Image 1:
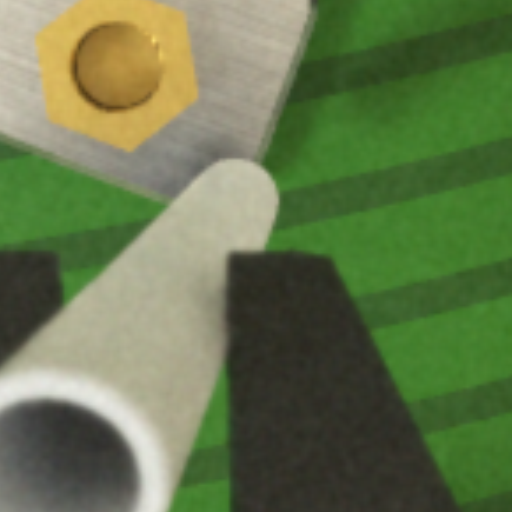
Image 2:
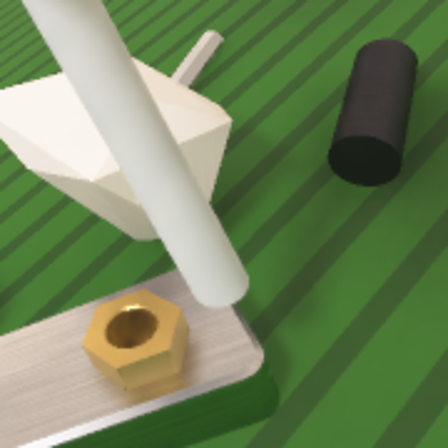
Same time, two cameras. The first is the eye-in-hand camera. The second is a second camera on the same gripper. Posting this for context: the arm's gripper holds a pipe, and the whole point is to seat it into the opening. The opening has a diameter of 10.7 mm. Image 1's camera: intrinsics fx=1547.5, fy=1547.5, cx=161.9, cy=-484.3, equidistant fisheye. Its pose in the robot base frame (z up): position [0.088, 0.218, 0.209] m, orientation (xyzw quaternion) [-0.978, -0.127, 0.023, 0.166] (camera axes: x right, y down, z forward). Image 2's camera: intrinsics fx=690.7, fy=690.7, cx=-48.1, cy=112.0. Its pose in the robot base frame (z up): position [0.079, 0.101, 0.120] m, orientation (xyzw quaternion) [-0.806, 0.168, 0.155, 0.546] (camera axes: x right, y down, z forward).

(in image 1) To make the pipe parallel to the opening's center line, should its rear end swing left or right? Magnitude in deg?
right, 6.3°
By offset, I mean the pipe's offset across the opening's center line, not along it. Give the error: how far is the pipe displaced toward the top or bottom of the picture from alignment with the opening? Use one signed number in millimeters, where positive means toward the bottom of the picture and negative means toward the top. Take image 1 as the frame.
+15.5 mm
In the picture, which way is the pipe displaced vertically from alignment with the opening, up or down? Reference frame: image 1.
Down
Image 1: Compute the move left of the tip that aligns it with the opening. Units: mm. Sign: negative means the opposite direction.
13.8
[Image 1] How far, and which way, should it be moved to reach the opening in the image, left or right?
13.8 mm left
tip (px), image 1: (234,201)
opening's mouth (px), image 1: (116,66)
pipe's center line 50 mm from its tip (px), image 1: (194,264)
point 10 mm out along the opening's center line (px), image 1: (113,68)
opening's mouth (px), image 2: (130,326)
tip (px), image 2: (220,285)
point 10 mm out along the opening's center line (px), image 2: (113,289)
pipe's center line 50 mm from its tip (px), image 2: (97,64)
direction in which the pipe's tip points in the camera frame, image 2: [0.52, 0.77, 0.37]
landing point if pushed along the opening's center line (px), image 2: (237,326)
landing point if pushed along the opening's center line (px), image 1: (231,192)
